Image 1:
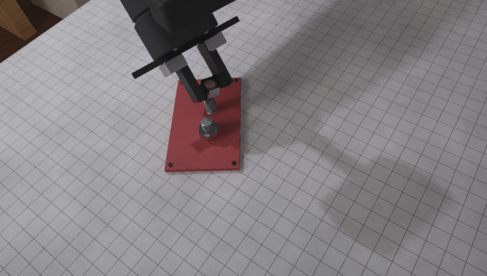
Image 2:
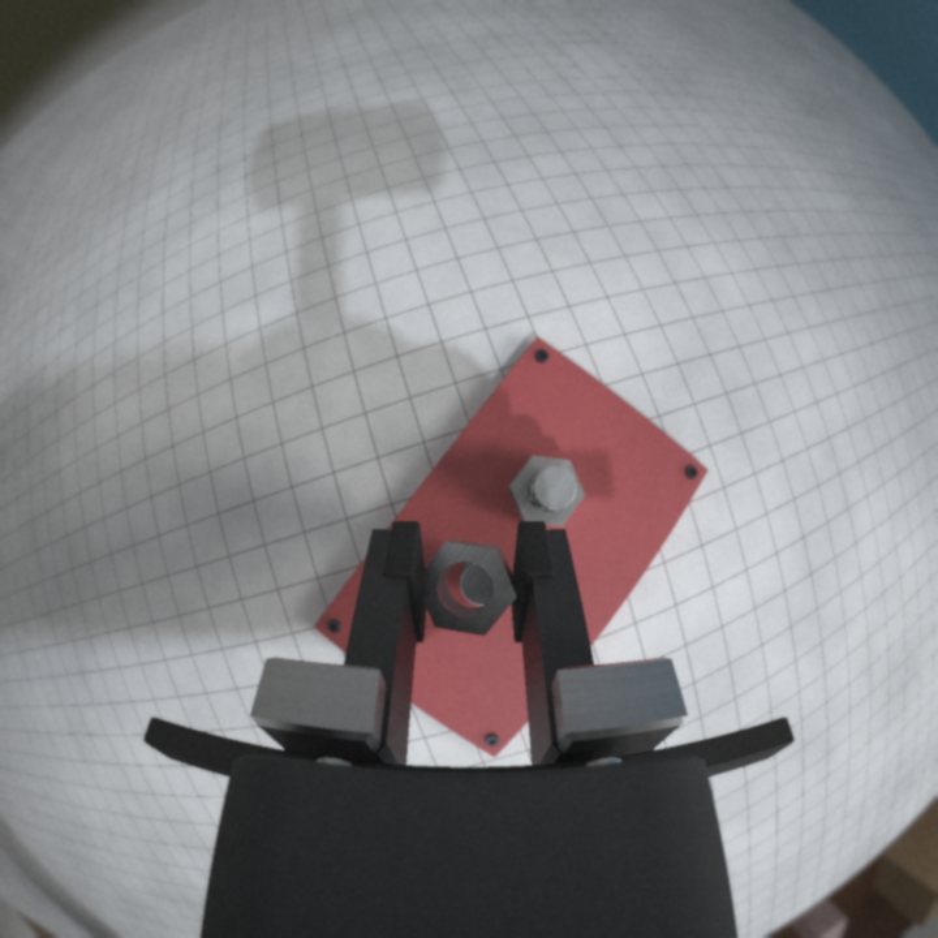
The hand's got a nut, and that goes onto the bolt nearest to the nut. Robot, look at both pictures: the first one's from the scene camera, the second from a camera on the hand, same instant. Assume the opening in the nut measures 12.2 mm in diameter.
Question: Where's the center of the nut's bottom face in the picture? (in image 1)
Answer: (210, 91)
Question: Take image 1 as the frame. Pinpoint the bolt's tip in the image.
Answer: (208, 97)
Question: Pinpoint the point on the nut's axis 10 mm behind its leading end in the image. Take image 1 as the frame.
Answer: (210, 83)
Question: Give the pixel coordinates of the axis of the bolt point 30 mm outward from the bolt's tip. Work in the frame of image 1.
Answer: (204, 77)
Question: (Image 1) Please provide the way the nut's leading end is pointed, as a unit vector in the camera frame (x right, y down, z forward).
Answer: [-0.03, 0.64, 0.77]
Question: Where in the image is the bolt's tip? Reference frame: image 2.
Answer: (482, 584)
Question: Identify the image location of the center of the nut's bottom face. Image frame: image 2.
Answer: (472, 582)
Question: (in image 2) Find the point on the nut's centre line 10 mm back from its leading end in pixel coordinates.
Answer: (465, 589)
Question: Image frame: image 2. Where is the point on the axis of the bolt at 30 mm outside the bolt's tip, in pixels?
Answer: (485, 606)
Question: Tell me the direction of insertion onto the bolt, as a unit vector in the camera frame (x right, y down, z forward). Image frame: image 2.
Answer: [0.01, 0.13, 0.99]
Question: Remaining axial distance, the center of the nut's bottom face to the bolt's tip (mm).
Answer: 9.0 mm
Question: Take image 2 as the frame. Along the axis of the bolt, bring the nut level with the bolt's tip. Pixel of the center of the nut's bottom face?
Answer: (472, 577)
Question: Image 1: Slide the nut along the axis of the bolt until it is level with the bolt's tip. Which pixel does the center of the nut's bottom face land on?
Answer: (211, 97)
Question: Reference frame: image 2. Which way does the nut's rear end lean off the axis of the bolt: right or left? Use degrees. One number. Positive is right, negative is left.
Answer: -8
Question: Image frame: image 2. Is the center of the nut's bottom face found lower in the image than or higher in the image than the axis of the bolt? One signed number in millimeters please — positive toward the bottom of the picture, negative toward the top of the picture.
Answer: -1.7
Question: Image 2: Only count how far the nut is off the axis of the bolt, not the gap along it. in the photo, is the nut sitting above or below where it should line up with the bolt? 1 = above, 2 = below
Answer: 1
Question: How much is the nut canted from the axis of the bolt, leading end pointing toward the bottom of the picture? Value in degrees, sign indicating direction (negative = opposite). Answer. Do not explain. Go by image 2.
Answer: -1
